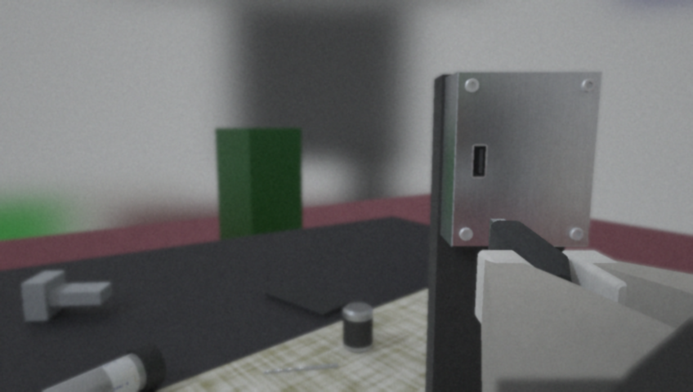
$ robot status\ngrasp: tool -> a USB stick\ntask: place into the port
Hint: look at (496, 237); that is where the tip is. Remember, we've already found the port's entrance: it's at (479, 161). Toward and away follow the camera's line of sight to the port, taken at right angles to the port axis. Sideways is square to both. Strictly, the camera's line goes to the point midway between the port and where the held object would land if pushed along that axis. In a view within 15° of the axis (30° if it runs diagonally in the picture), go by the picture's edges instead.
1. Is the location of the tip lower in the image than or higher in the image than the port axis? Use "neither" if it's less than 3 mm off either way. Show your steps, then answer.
Tip at (496, 237), port at (479, 161)
Gap along the axis ≈ 42.8 mm
Pushed straight in, it lands at (461, 212)
Its miss has a component of 53.7 px down in the image
Scale that way ≈ 2.52 px/mm
Offset = 53.7 / 2.52 = 21.3 mm
Answer: Lower
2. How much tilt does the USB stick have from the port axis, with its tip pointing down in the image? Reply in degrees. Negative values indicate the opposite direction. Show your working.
Tip at (496, 237)
10 mm back along its center line: (504, 246)
If it were straight, that would be at (507, 245)
The difference has a component of 1.6 px down in the image
At about 3.47 px/mm, that's 1.6 / 3.47 = 0.5 mm
Its rear end leans asin(0.5 / 10) = 3° that way, so its tip points up in the image
Answer: -3
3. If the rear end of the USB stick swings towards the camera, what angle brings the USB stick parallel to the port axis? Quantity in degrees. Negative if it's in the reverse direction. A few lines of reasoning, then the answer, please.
Tip at (496, 237)
10 mm back along its center line: (504, 246)
If it were straight, that would be at (507, 245)
The difference has a component of 3.0 px towards the camera
At about 3.39 px/mm, that's 3.0 / 3.39 = 0.9 mm
Its rear end leans asin(0.9 / 10) = 5° that way, so its tip points away from the camera
Answer: -5
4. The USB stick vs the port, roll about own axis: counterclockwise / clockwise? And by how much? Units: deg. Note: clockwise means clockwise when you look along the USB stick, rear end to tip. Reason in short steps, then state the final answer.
Across its tip, its midline runs from (488, 237) to (503, 237)
Matched to the port, that would run from (488, 237) to (503, 237)
So it's rolled about 0°
Answer: 0°
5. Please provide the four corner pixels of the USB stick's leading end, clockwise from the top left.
(489, 218), (504, 218), (502, 256), (487, 256)
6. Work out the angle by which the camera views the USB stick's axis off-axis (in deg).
19°
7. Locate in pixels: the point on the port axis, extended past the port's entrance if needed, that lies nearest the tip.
(521, 171)
